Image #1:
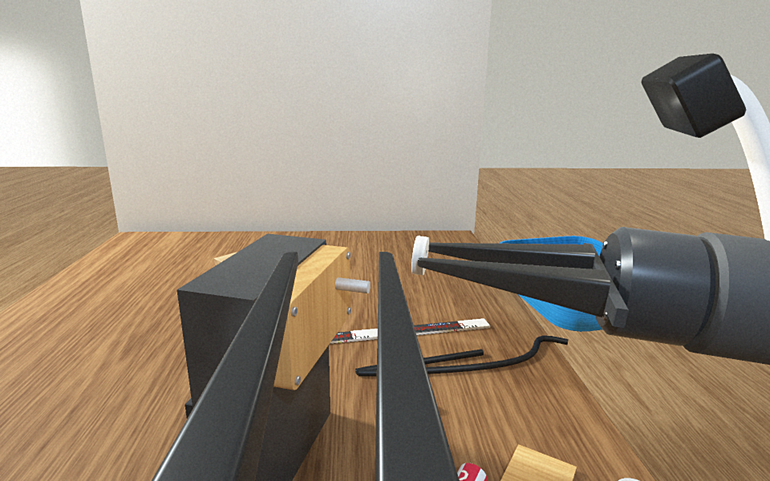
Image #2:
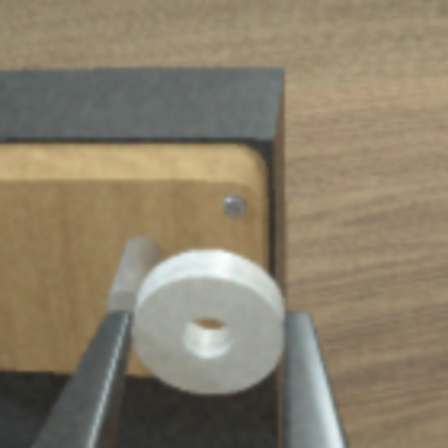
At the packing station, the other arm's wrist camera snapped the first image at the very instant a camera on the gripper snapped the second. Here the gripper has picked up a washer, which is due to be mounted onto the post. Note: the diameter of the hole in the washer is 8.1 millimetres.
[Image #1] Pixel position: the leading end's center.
(414, 254)
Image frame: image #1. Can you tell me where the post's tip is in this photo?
(368, 287)
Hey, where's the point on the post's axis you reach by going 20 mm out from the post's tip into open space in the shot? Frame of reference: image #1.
(400, 291)
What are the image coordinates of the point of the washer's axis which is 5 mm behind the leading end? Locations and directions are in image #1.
(422, 256)
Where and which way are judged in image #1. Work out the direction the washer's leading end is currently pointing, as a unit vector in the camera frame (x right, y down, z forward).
[-0.97, -0.13, 0.18]
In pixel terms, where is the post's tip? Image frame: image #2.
(125, 306)
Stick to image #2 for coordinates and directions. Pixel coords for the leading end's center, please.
(210, 310)
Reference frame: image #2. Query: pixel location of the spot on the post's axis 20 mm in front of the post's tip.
(104, 370)
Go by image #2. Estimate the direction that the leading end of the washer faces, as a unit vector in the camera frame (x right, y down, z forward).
[0.00, -0.60, 0.80]
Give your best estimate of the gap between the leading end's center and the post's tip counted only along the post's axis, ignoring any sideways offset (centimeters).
2.39
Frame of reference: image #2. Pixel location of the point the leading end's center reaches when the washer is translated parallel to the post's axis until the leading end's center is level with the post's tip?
(226, 234)
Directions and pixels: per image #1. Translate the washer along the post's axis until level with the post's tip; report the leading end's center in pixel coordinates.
(377, 251)
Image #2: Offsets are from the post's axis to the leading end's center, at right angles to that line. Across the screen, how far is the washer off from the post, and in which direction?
14.7 mm to the right
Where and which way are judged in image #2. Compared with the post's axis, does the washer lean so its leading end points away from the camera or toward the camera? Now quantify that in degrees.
2° toward
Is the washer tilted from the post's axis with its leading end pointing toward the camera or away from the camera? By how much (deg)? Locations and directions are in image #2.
2° toward
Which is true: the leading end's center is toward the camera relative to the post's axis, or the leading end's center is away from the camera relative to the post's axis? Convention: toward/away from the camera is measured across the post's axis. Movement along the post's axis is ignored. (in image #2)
Toward
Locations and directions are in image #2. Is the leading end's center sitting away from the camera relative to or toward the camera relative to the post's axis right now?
Toward
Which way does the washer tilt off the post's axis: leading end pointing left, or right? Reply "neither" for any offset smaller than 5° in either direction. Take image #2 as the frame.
neither
